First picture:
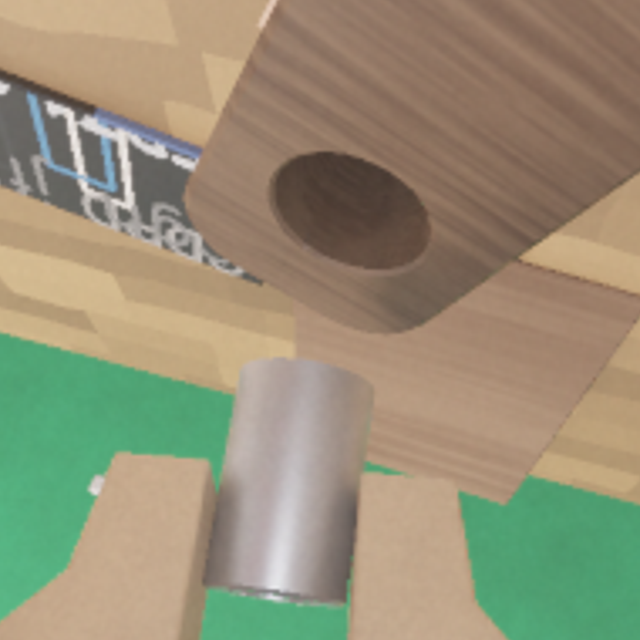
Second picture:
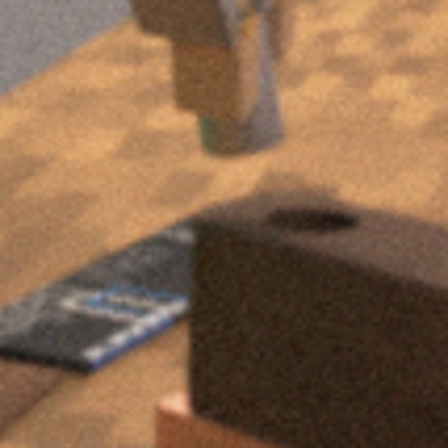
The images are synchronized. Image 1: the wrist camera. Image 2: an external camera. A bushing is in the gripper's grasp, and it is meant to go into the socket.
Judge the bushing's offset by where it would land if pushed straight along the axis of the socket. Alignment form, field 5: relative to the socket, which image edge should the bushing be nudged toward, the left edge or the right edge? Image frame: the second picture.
Right edge

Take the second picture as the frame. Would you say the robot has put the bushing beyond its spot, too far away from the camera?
Yes

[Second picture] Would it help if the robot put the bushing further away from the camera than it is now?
No

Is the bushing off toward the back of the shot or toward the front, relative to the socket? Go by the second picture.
Toward the back

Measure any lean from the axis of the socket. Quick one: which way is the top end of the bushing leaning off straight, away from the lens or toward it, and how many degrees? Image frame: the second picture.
Toward the lens, 7°

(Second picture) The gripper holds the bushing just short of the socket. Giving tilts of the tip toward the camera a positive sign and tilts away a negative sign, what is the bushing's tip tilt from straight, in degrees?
-7°

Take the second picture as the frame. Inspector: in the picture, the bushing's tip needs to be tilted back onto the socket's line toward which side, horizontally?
Left

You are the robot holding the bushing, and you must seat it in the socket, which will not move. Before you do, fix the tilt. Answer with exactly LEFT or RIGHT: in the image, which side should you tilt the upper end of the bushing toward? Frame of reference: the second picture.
RIGHT
